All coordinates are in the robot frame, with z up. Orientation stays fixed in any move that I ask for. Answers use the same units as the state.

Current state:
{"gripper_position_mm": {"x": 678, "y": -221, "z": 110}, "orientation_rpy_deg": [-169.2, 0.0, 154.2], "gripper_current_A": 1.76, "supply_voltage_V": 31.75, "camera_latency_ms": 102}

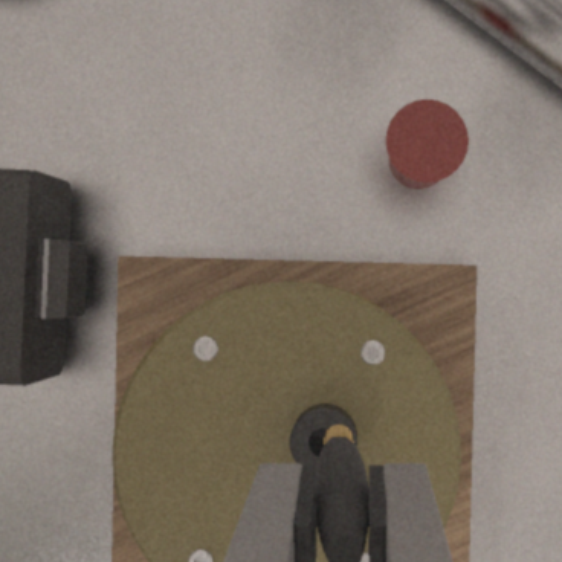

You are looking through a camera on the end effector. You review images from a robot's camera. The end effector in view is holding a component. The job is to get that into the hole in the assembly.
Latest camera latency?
102 ms
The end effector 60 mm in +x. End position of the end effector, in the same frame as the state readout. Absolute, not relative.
{"x": 738, "y": -221, "z": 110}
